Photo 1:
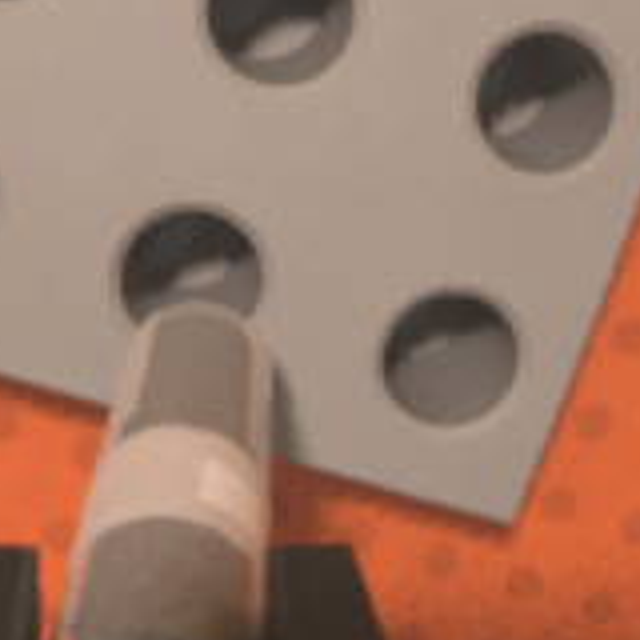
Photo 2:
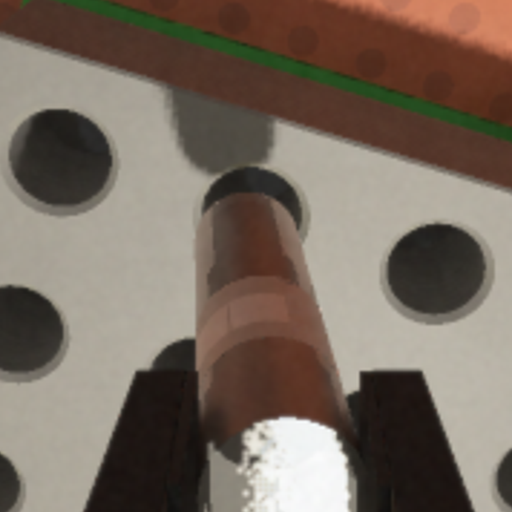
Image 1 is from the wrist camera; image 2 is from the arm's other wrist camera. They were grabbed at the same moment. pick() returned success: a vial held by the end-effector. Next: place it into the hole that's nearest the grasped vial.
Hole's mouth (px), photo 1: [191, 283]
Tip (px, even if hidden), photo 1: [198, 368]
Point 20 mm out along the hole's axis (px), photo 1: [194, 315]
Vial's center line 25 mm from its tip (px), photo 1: [189, 430]
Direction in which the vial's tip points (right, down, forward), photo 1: [0.08, -0.29, 0.95]
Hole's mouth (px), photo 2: [251, 217]
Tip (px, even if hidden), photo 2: [246, 240]
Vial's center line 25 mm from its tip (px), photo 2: [252, 282]
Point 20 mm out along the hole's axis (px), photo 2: [249, 249]
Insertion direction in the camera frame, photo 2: [0.00, -0.33, 0.94]
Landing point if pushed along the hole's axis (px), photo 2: [249, 195]
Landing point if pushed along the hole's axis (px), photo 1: [193, 317]
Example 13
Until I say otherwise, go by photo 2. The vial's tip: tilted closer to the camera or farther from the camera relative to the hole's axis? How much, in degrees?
3° farther
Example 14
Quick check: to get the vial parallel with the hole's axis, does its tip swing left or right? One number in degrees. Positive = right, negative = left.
4
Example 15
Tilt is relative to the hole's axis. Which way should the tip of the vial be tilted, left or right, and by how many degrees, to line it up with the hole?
Right, 4 degrees
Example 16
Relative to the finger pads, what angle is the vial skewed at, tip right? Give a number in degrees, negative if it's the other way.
-4
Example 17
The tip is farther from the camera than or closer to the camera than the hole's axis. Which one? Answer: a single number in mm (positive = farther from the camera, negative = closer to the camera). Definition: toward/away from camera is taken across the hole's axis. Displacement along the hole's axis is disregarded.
-5.9
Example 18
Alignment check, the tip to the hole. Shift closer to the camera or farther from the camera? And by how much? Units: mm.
5.9 mm farther
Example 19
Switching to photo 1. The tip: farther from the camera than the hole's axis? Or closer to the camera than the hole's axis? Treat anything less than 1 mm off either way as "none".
Farther
